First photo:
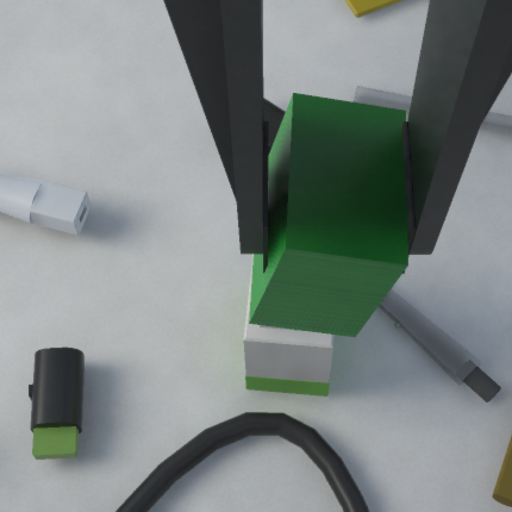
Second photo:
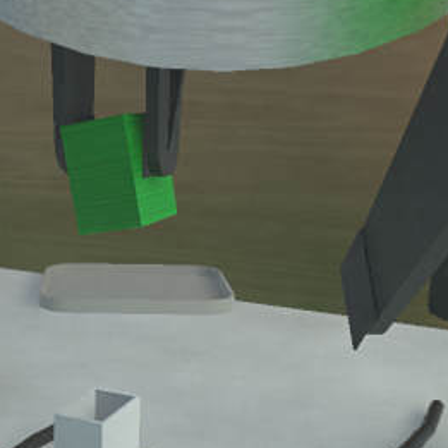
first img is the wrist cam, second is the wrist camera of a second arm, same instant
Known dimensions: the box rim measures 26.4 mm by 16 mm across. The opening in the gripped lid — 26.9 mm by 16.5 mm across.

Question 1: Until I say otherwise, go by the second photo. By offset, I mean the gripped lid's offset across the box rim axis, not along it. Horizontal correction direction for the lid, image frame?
left
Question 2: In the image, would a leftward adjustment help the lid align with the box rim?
Yes
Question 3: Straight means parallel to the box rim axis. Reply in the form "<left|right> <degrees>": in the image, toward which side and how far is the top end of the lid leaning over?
left 11
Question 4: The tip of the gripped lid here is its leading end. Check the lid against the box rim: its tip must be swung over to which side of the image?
Left
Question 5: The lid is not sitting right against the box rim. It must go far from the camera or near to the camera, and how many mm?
Near to the camera, by 26.5 mm.
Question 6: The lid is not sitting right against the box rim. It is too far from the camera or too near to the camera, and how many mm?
Too far from the camera, by 26.5 mm.
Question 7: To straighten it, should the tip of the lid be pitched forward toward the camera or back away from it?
The tip should be pitched back away from the camera.
